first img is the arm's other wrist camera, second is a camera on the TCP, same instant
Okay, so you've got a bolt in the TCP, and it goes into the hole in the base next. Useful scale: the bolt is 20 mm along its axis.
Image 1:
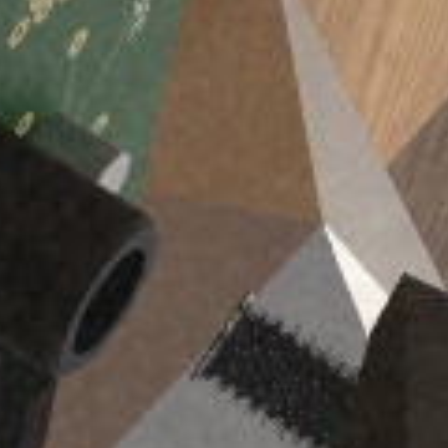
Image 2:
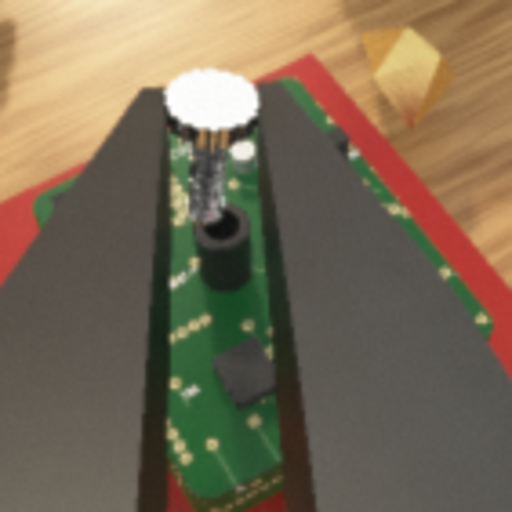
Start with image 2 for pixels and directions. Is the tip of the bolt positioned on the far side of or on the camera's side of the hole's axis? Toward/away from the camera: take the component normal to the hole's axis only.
Camera's side
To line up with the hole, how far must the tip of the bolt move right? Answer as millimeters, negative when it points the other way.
+2.2
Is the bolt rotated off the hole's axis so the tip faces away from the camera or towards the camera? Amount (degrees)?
Towards, 11°
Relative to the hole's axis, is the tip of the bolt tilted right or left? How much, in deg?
Left, 8°
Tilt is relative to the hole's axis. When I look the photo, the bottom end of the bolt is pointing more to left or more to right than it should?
left
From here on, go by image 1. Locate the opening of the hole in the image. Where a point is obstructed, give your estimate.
x=109, y=301
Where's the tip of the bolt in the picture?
x=218, y=334
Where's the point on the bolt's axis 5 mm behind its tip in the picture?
x=313, y=398
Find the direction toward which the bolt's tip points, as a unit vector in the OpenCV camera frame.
[-0.83, -0.55, -0.06]
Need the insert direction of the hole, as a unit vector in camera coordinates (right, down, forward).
[-0.83, -0.53, 0.18]
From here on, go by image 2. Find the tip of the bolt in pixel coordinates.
x=204, y=212
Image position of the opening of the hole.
x=221, y=224
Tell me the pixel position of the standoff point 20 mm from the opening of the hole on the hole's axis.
x=212, y=141
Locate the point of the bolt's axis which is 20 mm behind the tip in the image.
x=212, y=101
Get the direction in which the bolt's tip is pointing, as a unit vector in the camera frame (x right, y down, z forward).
[-0.02, 0.76, 0.66]
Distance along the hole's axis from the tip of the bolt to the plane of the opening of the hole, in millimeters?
5.6 mm
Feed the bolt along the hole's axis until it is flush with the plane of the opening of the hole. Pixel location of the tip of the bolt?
x=207, y=233
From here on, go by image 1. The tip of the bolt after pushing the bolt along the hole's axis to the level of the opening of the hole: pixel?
x=114, y=269
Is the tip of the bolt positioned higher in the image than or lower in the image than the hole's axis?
Higher
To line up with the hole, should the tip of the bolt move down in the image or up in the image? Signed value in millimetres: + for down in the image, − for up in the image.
+1.3
